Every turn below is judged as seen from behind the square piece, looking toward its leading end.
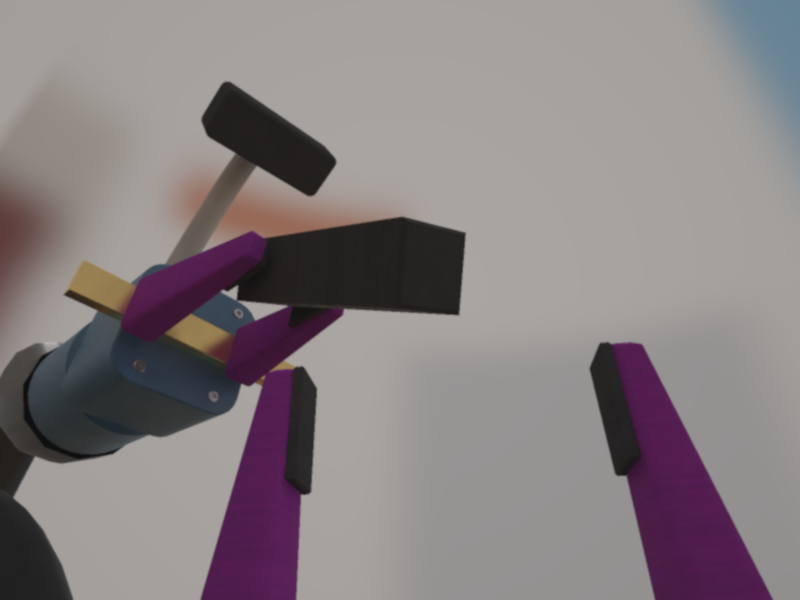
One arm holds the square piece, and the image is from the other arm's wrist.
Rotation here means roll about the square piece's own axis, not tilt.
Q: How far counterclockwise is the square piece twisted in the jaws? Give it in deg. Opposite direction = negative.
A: -22
